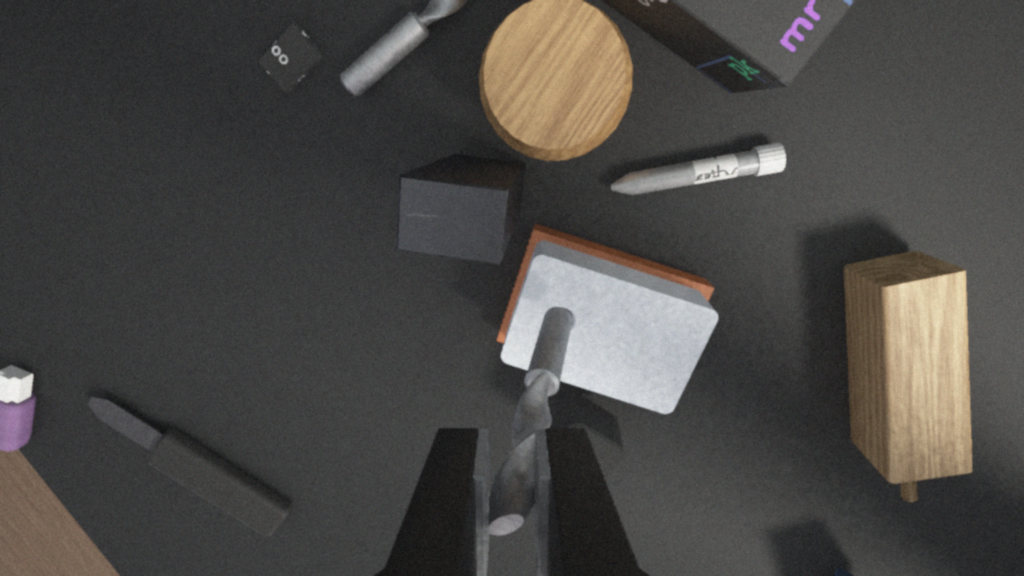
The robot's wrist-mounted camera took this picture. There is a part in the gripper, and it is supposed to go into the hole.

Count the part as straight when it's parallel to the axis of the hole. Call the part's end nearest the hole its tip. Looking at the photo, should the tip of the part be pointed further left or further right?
It should be pointed further left.

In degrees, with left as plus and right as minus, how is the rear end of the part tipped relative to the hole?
+7°

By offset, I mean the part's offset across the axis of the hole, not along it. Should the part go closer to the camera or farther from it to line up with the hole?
Farther

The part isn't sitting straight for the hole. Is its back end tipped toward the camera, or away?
Away

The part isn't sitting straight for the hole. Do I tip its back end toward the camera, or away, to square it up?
Toward

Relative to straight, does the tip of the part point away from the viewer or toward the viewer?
toward
